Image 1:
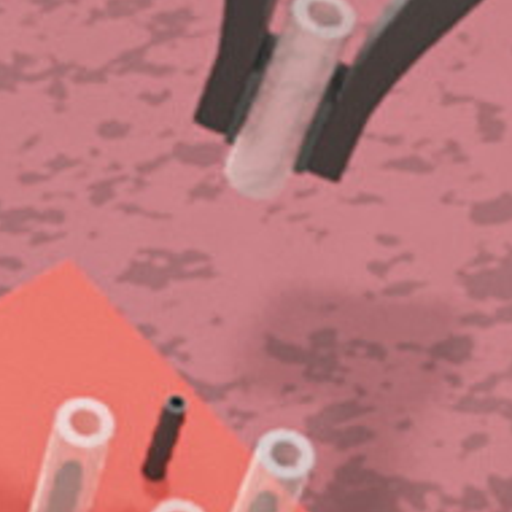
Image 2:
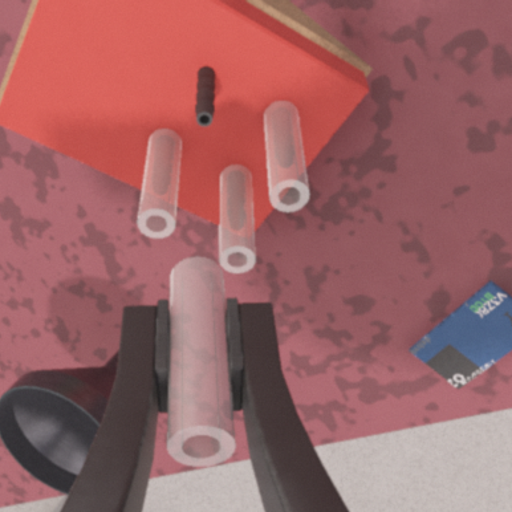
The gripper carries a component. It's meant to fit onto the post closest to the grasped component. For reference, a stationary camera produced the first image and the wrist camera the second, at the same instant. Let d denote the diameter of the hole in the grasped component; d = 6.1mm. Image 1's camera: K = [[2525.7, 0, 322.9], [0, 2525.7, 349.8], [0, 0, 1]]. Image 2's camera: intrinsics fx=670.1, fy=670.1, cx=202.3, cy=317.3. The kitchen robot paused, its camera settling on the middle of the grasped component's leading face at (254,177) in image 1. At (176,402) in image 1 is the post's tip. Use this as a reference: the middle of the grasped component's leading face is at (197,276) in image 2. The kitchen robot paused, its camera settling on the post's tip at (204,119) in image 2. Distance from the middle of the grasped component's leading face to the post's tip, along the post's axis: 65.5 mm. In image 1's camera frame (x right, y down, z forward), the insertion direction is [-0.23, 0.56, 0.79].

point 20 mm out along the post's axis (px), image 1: (196,343)
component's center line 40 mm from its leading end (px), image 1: (322,16)
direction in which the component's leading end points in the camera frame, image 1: [-0.29, 0.59, 0.75]
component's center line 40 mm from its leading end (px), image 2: (201,442)
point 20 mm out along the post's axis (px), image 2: (202,162)
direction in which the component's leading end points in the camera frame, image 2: [-0.02, -0.69, 0.73]
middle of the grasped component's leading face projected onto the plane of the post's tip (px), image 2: (204,106)
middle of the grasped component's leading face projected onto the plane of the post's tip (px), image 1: (183,387)
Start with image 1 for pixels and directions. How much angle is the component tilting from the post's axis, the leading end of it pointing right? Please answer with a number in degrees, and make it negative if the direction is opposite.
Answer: -2.9
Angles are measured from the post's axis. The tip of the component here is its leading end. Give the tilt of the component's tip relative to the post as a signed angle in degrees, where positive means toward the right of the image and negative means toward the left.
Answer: -2.9°
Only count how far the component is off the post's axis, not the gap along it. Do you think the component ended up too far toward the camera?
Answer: No
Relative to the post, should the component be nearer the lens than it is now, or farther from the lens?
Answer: Nearer
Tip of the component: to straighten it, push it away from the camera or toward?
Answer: Away
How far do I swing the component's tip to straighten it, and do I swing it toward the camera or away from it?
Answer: 3.5°, away from the camera
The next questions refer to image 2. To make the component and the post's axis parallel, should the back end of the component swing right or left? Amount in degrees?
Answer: left, 2.5°
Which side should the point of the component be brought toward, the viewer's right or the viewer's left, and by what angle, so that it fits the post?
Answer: The viewer's right, 2.5°
